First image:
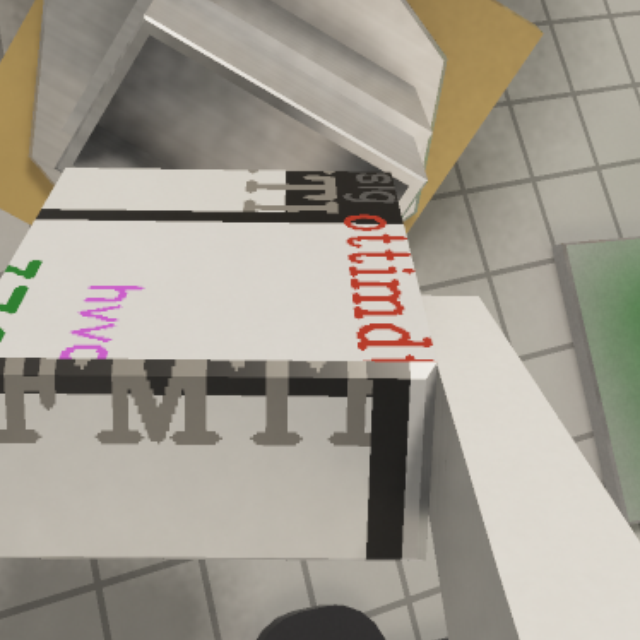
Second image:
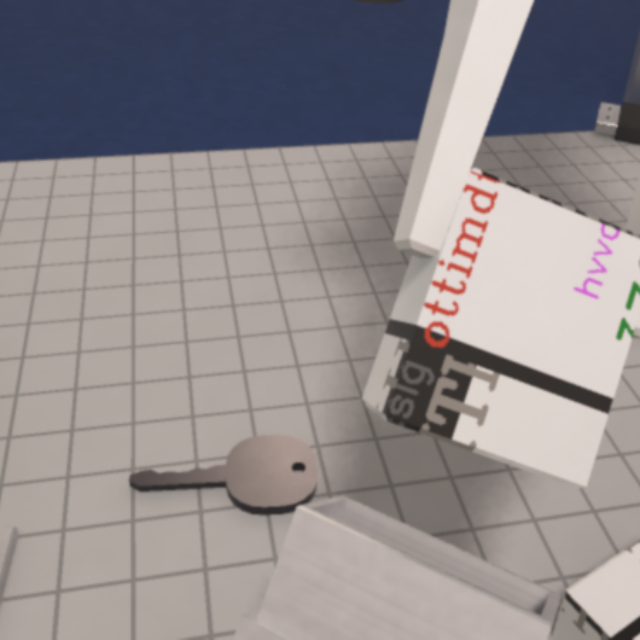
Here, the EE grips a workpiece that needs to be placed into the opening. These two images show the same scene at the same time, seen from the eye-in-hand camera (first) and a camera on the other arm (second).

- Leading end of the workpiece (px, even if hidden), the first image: [229, 240]
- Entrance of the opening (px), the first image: [241, 175]
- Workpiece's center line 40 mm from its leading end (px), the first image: [201, 439]
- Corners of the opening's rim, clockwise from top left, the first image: [149, 34], [409, 186], [327, 306], [72, 165]
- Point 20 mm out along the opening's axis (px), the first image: [233, 236]
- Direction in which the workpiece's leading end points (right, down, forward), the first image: [-0.01, -0.27, 0.96]
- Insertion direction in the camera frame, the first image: [-0.01, -0.27, 0.96]
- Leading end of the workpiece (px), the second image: [467, 445]
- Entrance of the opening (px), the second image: [432, 550]
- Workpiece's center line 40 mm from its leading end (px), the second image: [538, 229]
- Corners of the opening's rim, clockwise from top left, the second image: [311, 508], [347, 499], [550, 591], [540, 615]
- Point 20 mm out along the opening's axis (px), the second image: [470, 435]
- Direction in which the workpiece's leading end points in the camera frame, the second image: [-0.34, 0.93, -0.14]
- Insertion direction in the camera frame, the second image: [-0.34, 0.93, -0.14]
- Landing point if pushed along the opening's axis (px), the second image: [433, 549]
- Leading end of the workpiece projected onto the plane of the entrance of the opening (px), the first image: [237, 184]
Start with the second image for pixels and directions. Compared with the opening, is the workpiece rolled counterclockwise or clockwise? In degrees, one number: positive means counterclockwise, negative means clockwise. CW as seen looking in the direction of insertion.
30
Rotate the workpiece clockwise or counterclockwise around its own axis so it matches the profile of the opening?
Clockwise
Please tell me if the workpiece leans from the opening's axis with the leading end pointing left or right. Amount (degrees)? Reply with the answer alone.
0°
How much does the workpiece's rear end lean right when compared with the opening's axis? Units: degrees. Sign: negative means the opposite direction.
0
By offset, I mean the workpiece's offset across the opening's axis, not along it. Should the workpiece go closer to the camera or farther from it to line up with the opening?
Closer
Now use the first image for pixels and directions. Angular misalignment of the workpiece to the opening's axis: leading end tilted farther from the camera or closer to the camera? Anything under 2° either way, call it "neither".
neither
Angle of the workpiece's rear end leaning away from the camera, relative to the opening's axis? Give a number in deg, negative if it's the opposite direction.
0
